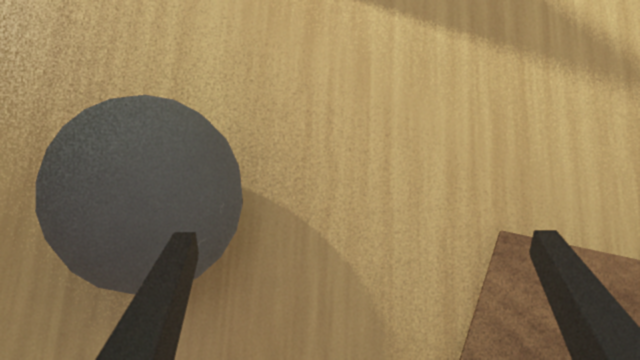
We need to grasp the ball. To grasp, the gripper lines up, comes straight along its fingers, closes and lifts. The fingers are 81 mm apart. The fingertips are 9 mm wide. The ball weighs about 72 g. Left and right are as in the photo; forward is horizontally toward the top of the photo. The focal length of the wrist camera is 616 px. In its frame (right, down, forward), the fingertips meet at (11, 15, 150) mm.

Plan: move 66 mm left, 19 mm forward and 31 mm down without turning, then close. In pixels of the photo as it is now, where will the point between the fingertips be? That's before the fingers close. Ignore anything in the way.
(136, 202)

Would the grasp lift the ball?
Yes

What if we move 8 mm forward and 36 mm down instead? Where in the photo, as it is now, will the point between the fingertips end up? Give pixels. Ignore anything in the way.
(356, 240)

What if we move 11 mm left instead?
(319, 242)
